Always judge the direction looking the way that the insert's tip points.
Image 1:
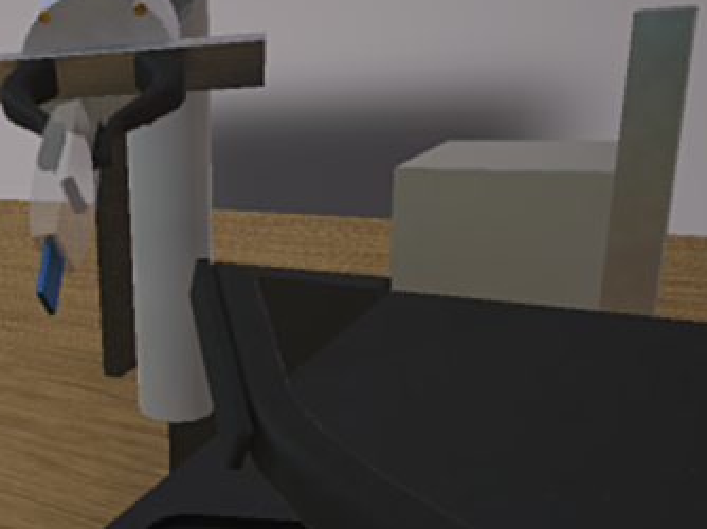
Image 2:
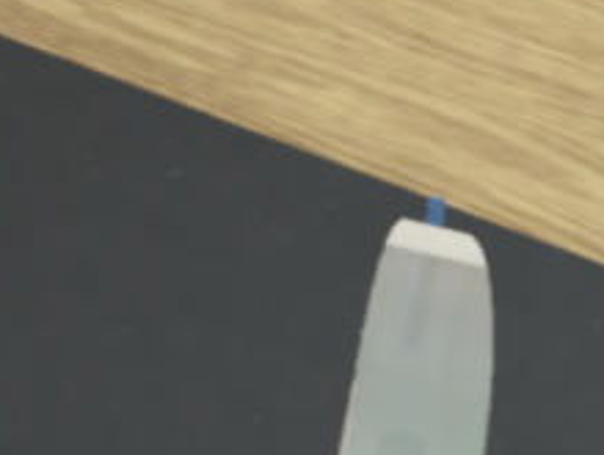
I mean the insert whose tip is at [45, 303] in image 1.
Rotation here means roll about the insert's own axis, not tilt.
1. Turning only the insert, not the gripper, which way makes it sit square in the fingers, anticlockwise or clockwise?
Anticlockwise

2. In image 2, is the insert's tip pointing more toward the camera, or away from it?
Away

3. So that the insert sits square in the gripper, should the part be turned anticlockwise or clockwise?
Anticlockwise
